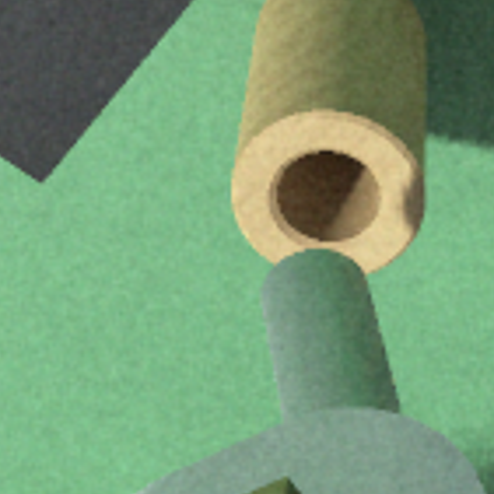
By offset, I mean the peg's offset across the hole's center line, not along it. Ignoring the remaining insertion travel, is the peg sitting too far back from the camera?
No.
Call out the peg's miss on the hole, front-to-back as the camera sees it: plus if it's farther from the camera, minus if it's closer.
-1.3 mm
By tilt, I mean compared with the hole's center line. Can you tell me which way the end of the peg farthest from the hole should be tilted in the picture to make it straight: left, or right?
Left
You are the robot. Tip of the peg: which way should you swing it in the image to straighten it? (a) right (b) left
a
